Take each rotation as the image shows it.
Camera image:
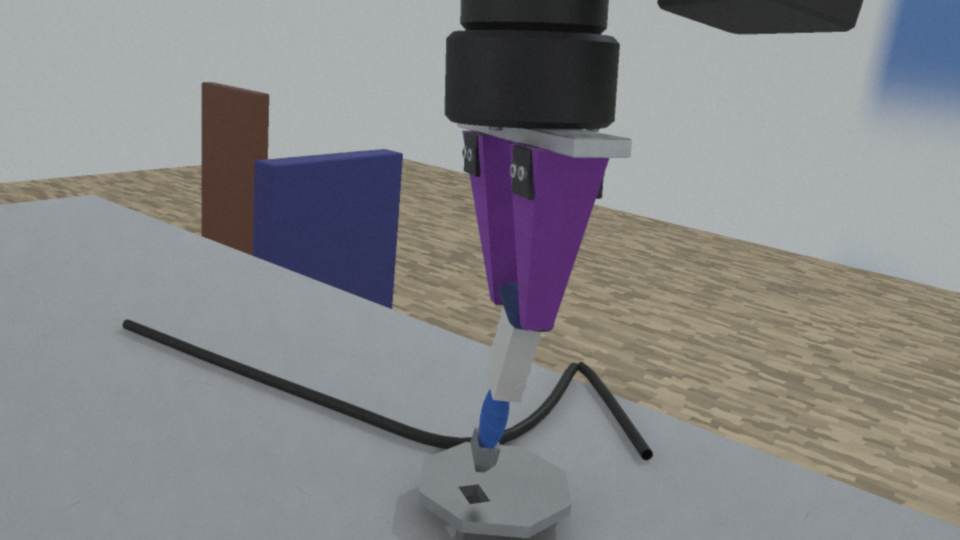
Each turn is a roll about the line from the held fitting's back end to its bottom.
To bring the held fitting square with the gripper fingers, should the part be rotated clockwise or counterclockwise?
counterclockwise
